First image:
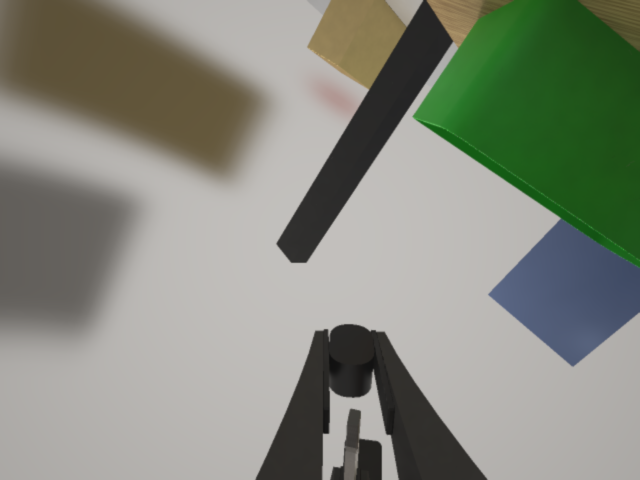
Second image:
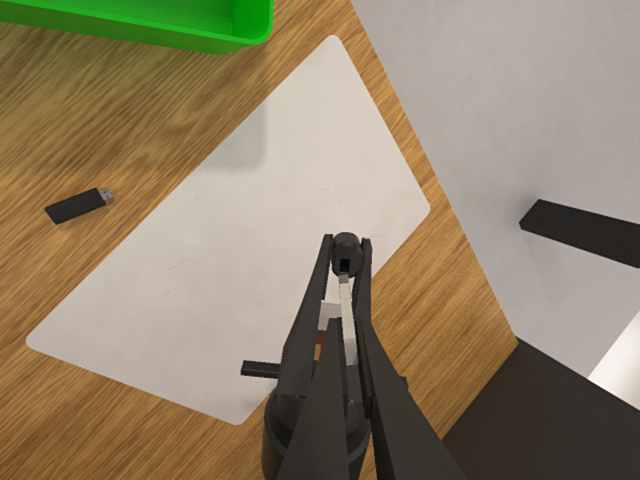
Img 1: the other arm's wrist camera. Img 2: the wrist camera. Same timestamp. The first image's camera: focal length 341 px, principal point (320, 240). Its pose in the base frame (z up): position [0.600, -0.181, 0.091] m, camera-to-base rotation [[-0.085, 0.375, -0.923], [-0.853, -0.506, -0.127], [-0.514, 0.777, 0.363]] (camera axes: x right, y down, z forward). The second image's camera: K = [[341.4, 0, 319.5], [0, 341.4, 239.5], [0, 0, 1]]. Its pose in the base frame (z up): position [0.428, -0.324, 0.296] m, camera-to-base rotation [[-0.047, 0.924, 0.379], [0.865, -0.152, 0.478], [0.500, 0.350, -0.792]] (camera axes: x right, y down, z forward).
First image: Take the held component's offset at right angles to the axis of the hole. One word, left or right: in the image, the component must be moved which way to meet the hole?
left

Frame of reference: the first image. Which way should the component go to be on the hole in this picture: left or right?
left

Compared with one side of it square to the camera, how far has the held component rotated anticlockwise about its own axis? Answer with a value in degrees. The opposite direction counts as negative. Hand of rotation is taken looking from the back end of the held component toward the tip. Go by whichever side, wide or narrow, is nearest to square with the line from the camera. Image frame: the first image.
6

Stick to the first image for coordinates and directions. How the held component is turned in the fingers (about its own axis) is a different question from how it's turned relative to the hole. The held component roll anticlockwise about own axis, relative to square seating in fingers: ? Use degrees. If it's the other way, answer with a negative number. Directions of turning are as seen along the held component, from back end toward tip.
7

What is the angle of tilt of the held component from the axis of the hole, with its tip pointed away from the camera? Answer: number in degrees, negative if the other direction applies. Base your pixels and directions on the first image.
1

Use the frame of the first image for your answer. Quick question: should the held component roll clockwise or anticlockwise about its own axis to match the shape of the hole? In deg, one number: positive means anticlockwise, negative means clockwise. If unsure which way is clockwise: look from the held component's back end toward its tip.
-11

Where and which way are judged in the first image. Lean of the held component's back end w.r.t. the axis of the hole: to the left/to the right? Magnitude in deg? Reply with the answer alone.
0 degrees
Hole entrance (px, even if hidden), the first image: (352, 383)
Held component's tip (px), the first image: (354, 416)
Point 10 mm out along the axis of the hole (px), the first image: (351, 403)
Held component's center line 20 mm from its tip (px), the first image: (352, 453)
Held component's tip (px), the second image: (343, 281)
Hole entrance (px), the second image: (344, 266)
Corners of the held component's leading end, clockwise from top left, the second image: (338, 274), (347, 273), (349, 287), (339, 288)
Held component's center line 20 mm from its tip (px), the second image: (346, 305)
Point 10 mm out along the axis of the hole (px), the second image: (345, 274)
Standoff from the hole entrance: 17 mm
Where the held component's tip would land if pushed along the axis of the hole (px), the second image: (342, 265)
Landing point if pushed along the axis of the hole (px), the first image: (356, 383)

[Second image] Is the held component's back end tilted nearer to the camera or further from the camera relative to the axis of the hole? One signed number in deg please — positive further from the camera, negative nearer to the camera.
1
